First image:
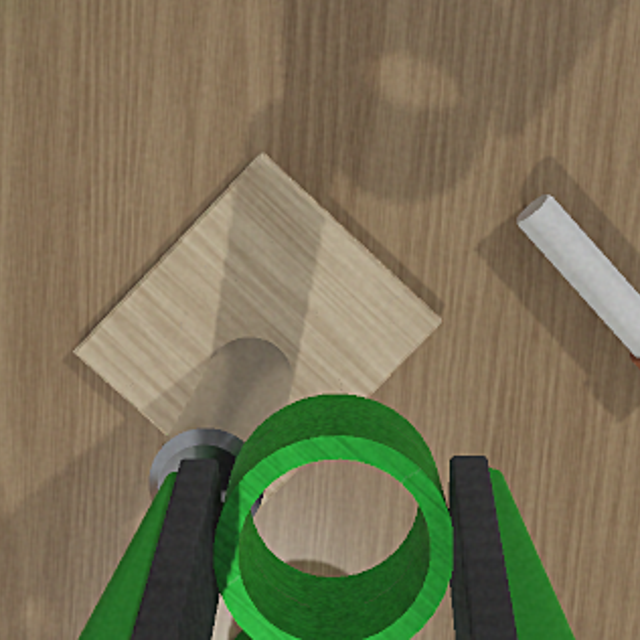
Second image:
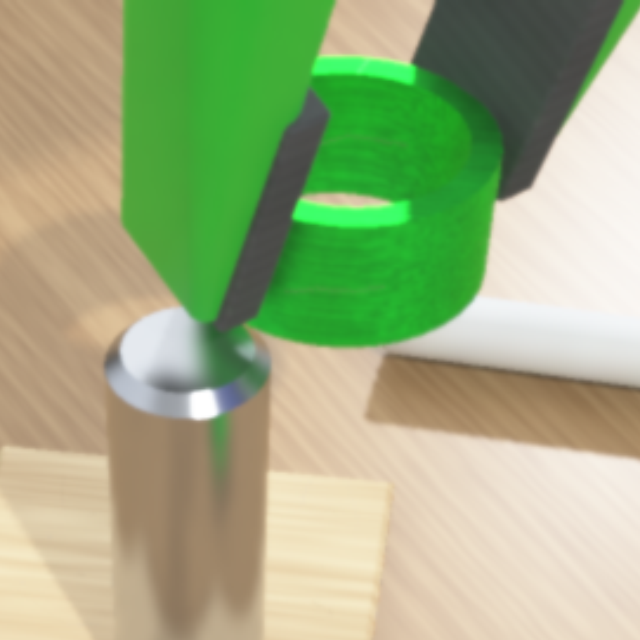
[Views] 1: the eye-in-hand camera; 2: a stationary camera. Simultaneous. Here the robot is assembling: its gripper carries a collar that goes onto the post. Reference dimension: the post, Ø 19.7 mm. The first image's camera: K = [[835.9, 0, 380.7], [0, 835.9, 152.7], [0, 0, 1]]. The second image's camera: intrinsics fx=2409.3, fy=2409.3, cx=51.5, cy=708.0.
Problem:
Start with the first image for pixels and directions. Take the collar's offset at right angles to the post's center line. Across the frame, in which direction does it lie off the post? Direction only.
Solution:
right
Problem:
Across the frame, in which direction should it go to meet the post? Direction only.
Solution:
left
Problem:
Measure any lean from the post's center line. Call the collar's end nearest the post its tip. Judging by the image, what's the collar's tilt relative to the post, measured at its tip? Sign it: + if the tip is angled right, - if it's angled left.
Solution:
-2.4°
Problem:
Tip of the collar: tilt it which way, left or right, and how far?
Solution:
2.4° to the right
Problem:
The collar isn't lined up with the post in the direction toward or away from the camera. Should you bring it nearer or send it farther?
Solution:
Farther
